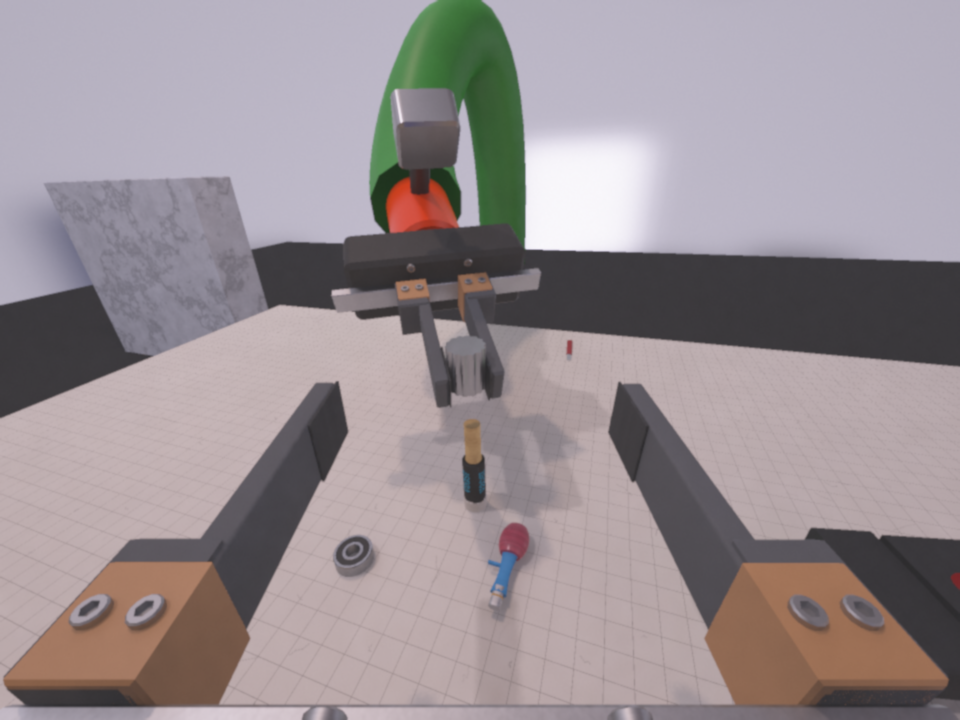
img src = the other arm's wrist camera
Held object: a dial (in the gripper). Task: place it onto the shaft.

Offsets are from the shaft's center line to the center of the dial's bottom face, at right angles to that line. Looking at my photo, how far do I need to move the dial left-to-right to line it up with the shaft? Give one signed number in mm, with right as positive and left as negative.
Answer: +2 mm
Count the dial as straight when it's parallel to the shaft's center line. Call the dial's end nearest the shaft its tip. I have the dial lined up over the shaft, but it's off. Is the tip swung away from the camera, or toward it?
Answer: Away from the camera.
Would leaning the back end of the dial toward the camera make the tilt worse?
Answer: Yes
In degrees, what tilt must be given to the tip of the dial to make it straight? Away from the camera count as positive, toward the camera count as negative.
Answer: -6°
